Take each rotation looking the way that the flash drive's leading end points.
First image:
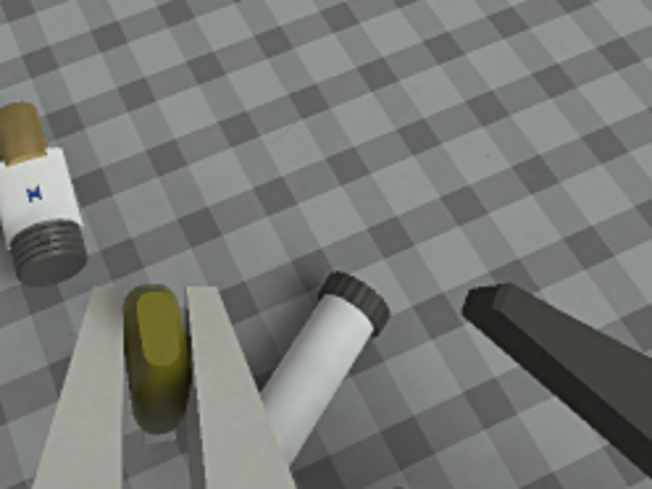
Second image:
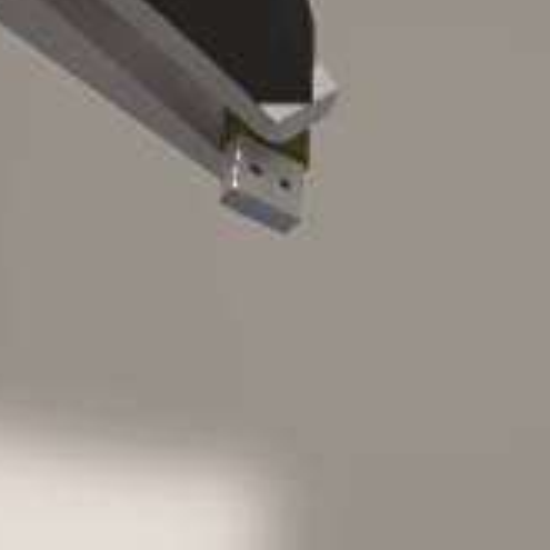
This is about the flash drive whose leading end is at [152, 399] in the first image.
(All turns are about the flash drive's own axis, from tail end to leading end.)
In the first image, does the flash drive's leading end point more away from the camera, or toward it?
away
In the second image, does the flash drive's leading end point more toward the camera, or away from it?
toward
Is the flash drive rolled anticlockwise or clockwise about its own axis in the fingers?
anticlockwise
